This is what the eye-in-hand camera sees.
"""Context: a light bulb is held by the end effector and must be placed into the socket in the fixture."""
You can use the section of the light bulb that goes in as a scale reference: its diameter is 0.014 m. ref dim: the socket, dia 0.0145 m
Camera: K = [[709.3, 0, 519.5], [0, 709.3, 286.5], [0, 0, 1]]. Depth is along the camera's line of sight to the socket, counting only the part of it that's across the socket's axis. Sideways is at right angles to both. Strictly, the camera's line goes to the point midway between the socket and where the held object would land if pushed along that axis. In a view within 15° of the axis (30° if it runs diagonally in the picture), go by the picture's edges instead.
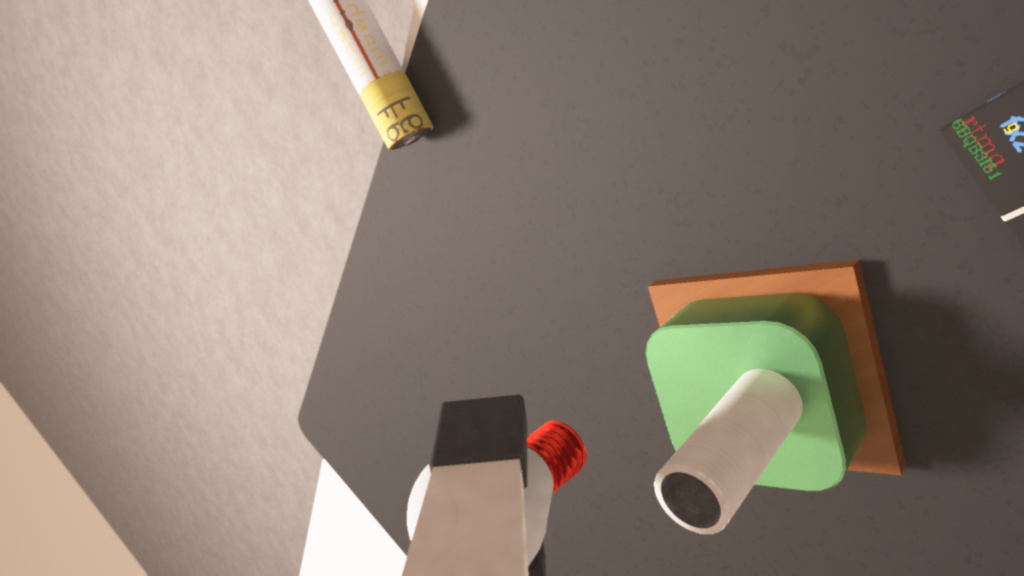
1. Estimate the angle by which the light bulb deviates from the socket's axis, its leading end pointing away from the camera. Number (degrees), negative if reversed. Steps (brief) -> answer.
If it were straight, the light bulb would be seen about 51° from end-on
It's seen about 47° from end-on
Its tail end leans 51 - 47 = 4° nearer to the camera, so its leading end points further from the camera
Answer: 4
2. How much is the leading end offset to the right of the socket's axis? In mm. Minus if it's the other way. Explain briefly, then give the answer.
Leading end at (564, 446), socket at (689, 500)
Gap along the axis ≈ 3.4 mm
Pushed straight in, it lands at (571, 438)
Its miss has a component of 128.2 px to the left
Scale that way ≈ 4.46 px/mm
Offset = 128.2 / 4.46 = 28.7 mm
Answer: -28.7
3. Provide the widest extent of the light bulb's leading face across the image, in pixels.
56 px
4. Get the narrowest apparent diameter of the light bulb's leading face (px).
38 px
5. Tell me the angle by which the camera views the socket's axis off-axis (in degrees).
48 degrees
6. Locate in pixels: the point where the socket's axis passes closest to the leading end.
(682, 509)
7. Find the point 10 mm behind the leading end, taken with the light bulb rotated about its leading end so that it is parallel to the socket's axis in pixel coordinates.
(539, 469)
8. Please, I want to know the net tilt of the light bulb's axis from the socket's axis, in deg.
6 degrees
